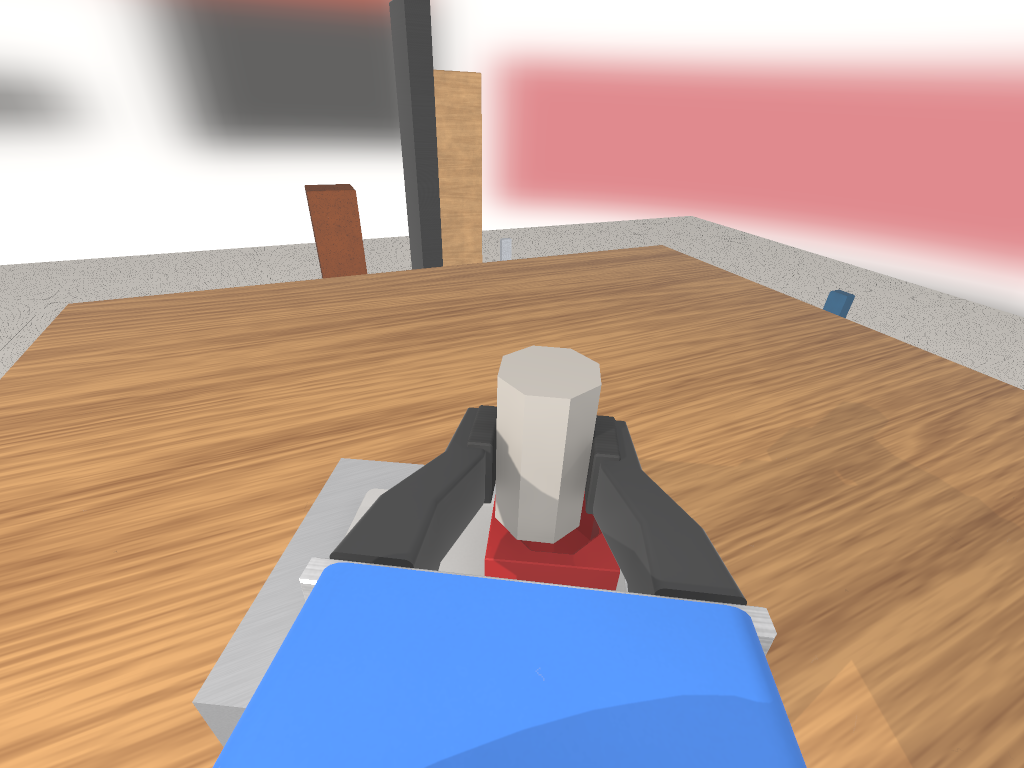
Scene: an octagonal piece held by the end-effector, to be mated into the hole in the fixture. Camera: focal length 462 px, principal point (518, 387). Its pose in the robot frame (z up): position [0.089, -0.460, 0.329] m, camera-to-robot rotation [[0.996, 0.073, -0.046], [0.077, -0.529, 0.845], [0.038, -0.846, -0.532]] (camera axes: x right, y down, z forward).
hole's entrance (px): (552, 513)
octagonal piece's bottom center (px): (538, 508)
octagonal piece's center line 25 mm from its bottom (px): (542, 451)
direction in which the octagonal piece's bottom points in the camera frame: [-0.04, 0.85, 0.53]
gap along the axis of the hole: 1.8 mm
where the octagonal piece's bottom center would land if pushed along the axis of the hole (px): (537, 512)
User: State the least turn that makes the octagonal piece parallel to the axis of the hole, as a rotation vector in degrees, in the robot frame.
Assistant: [0, 0, 0]
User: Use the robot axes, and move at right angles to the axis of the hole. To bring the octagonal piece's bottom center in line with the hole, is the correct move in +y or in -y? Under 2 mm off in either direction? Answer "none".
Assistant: none
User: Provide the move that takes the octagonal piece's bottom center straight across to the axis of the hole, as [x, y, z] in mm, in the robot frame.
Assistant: [5.2, 0.1, 0.0]
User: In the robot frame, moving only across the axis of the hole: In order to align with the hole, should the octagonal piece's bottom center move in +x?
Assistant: yes
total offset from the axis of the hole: 5.2 mm
